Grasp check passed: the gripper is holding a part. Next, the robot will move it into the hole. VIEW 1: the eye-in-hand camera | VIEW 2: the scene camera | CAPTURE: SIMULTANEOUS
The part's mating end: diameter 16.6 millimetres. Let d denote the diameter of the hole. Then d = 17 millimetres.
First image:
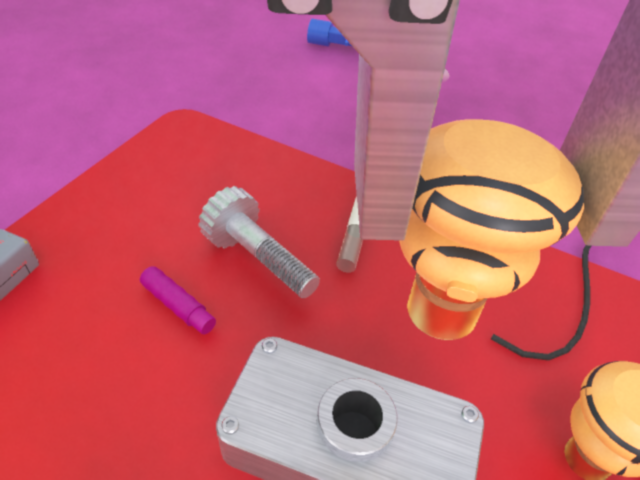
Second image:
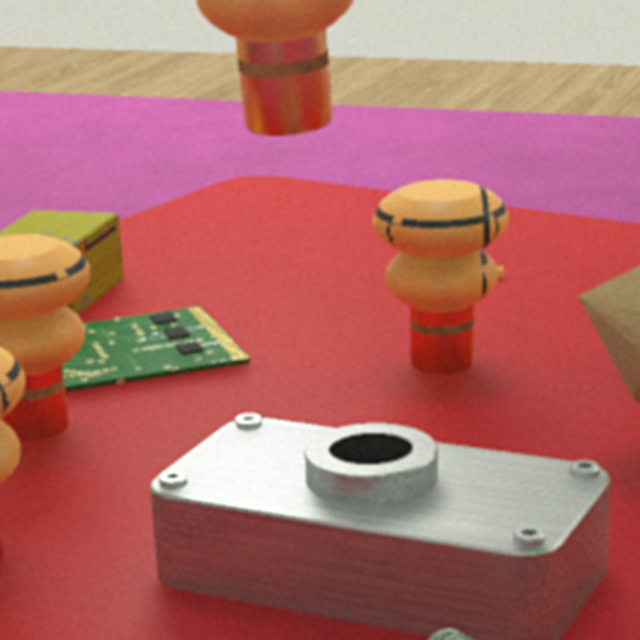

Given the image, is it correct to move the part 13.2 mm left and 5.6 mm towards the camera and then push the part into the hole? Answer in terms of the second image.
No. That move goes the wrong way. Tilt the part's upper end 2° right and 4° away from the camera, pivoting on its tip. Shift the part 13.2 mm right and 5.6 mm towards the camera. Then push it straight in.
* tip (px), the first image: [441, 313]
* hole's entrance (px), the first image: [357, 413]
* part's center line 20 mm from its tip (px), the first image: [462, 253]
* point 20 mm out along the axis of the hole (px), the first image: [364, 384]
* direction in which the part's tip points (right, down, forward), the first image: [-0.08, 0.73, 0.68]
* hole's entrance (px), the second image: [370, 448]
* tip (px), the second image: [289, 123]
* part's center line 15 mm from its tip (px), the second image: [281, 41]
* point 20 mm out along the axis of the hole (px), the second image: [367, 352]
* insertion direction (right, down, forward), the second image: [0.05, 0.90, 0.44]
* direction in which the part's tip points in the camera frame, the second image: [0.09, 0.86, 0.49]
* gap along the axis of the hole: 63.5 mm
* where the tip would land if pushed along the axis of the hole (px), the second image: [304, 440]
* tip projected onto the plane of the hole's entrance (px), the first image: [400, 427]
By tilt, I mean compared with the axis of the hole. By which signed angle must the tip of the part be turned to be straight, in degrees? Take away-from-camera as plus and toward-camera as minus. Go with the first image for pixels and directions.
+4°
